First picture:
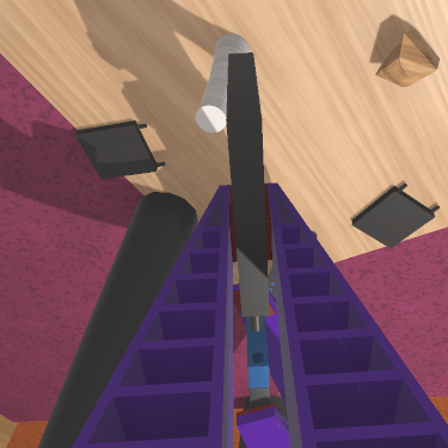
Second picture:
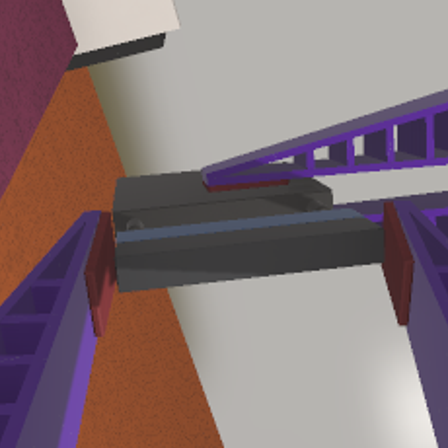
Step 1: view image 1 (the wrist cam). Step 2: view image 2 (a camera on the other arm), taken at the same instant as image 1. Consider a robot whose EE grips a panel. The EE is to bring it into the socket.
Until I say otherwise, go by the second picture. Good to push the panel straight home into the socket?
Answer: Yes. It's lined up and straight, so slide it straight in.

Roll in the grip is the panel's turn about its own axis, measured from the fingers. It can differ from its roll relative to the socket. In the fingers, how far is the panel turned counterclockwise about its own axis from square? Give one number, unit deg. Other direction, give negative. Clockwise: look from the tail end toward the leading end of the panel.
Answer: 0
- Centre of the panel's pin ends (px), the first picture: x=254, y=281
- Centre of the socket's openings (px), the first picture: x=255, y=309
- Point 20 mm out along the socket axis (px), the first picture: x=253, y=268
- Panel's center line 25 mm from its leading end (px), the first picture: x=250, y=223
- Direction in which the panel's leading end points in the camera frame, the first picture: [0.03, 0.83, 0.55]
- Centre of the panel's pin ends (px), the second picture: x=230, y=224
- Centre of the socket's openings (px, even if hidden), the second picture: x=237, y=235
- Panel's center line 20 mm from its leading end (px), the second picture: x=221, y=209
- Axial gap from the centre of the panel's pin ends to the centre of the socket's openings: 13.9 mm
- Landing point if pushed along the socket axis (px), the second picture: x=238, y=235
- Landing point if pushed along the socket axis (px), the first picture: x=255, y=309

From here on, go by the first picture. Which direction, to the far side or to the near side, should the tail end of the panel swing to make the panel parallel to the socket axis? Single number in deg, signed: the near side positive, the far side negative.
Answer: 0
